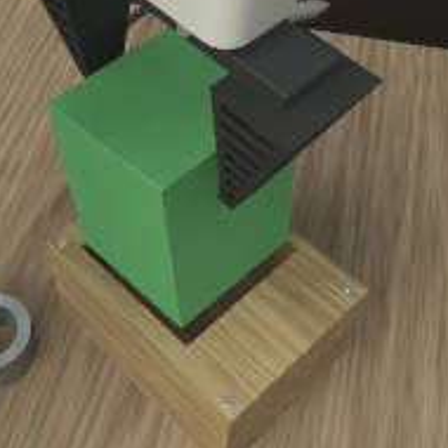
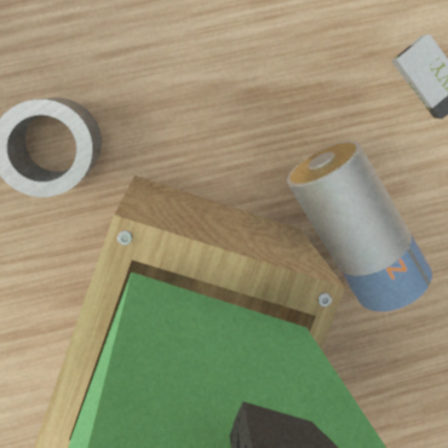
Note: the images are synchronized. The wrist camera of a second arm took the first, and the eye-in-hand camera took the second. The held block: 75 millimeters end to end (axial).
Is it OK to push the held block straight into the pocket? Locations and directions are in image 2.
Not yet. Tilt the held block's tail end 2° to the left and 6° further from the camera, pivoting on its leading end. Then guide it straight in.

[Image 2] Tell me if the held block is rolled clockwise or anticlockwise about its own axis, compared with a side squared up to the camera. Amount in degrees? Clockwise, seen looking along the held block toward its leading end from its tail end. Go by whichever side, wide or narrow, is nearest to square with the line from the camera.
24° clockwise

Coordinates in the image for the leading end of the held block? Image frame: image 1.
(185, 241)

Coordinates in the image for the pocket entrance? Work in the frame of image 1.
(188, 248)

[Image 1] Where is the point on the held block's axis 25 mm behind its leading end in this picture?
(180, 199)

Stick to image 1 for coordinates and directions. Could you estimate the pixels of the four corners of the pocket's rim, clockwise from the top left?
(80, 246), (189, 164), (297, 249), (186, 346)

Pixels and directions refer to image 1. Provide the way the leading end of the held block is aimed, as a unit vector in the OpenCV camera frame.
[0.11, 0.65, 0.75]

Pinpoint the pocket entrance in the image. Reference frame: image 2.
(193, 377)

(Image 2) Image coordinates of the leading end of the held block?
(189, 390)

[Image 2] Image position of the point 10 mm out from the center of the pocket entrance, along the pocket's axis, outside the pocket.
(194, 400)

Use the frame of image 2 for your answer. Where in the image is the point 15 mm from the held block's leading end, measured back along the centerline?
(191, 424)

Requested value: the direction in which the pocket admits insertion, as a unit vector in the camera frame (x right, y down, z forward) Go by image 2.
[-0.08, -0.09, 0.99]

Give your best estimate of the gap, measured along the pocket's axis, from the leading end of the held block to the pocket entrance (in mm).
6.6

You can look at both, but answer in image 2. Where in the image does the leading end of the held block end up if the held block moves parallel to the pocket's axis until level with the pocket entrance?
(188, 376)

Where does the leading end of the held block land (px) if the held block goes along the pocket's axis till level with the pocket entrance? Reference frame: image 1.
(185, 250)

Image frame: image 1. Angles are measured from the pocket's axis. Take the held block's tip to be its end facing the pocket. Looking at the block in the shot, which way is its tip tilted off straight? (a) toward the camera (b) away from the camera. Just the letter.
a

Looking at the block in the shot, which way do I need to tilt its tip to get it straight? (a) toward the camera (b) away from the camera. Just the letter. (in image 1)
b
